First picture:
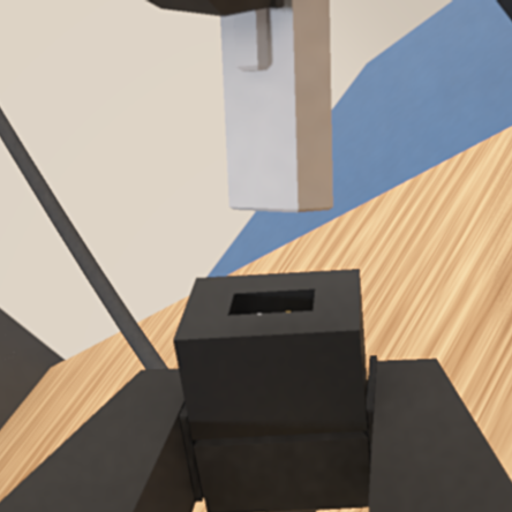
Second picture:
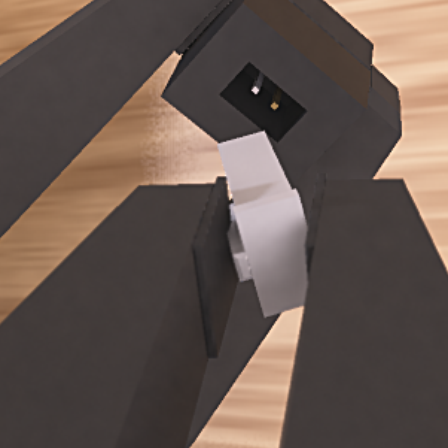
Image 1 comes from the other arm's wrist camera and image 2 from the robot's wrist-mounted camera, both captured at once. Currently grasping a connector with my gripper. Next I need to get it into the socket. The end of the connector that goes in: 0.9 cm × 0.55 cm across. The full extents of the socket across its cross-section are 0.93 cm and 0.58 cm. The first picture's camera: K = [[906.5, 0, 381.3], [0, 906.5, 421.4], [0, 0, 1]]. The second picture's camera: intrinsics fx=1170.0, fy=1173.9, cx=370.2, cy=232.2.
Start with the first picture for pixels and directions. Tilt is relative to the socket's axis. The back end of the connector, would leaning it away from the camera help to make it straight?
No
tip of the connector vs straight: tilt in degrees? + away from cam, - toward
-16.1°
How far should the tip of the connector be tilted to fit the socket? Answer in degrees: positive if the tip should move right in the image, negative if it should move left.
+5.0°
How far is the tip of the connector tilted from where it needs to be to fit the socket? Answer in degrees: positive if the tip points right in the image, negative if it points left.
-5.0°
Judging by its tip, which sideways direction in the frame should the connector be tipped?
Right
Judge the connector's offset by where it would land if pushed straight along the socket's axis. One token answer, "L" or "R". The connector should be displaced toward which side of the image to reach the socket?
L
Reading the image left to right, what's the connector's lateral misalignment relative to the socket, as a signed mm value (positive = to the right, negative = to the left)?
+2.1 mm
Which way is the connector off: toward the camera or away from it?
Toward the camera, 3.4 mm.
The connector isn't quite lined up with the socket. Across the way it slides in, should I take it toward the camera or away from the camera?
away
